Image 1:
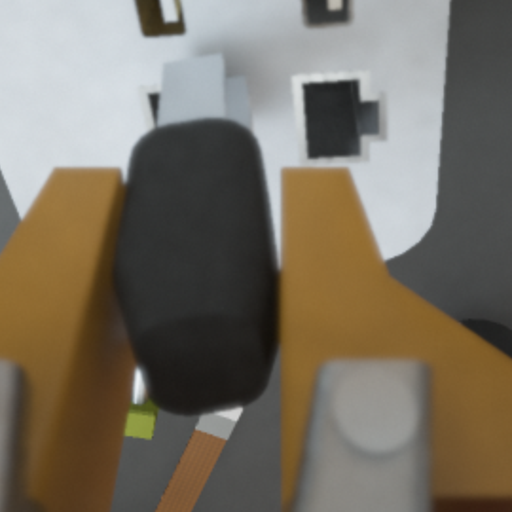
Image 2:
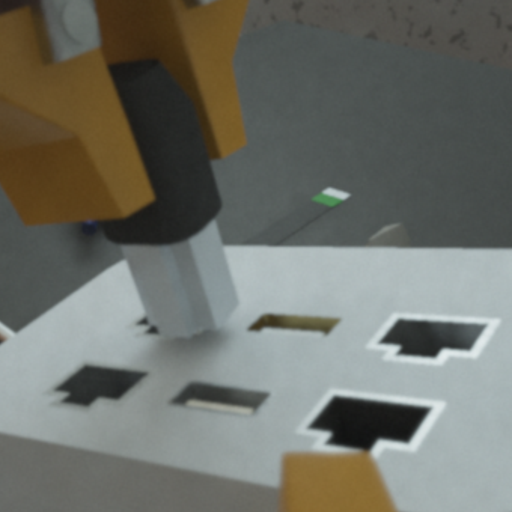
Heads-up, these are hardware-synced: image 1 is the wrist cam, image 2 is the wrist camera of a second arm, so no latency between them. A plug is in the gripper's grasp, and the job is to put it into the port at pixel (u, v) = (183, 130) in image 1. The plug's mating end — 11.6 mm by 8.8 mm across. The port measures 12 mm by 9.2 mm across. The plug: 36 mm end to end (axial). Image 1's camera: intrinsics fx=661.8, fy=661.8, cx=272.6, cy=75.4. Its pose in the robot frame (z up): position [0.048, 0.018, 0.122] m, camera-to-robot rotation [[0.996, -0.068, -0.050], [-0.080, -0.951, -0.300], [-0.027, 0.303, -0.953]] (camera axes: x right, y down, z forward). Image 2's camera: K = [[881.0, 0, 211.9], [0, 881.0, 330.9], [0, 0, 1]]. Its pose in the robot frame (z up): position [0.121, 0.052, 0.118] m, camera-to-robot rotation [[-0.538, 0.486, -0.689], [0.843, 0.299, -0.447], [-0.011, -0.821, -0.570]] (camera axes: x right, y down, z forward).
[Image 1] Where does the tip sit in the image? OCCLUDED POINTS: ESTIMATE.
(201, 99)
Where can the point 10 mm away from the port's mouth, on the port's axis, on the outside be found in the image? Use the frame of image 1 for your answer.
(173, 184)
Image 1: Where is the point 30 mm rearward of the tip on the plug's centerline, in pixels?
(202, 305)
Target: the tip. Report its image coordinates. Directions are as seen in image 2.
(194, 315)
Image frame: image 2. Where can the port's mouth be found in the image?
(178, 316)
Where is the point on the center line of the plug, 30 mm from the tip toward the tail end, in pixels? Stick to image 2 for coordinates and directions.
(129, 117)
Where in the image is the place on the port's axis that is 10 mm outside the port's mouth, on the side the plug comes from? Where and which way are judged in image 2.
(161, 255)
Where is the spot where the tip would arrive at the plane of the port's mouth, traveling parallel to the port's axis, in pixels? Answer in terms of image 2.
(198, 330)
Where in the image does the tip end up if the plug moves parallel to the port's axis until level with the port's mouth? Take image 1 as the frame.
(203, 88)
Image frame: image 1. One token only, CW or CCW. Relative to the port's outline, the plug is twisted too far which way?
CCW
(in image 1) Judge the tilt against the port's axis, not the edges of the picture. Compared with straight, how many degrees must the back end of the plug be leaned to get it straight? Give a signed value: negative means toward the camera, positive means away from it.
+4°
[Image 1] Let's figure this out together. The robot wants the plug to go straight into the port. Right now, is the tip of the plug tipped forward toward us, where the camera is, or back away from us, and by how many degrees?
Back away from us, 4 degrees.
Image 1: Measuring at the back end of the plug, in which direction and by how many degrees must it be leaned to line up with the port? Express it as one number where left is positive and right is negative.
+5°
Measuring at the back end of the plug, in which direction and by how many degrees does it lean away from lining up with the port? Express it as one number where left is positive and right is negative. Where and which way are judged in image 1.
-5°
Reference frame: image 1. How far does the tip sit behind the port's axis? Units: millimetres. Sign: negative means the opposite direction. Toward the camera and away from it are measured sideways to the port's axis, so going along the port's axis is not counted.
-6.8
